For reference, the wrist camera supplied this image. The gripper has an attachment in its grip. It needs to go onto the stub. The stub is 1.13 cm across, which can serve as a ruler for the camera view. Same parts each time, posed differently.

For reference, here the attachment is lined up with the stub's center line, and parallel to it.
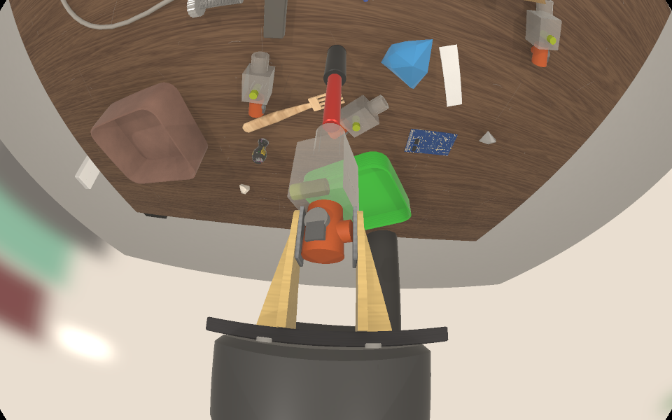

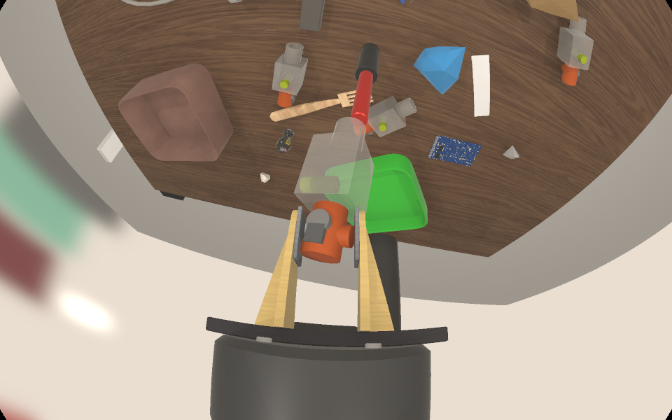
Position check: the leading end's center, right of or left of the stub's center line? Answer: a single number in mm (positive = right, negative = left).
-4.0
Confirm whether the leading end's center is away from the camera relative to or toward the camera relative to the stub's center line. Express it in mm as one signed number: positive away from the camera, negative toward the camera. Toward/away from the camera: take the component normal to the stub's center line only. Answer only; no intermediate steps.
-3.6

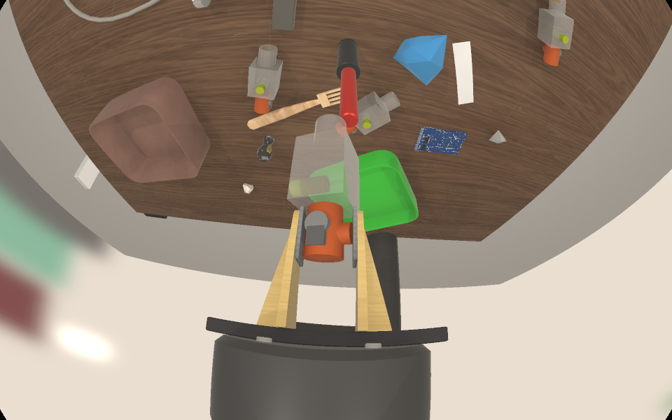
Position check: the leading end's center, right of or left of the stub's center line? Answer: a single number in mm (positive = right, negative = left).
-10.5
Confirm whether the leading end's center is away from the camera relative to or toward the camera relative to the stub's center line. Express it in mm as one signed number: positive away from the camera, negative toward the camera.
1.0
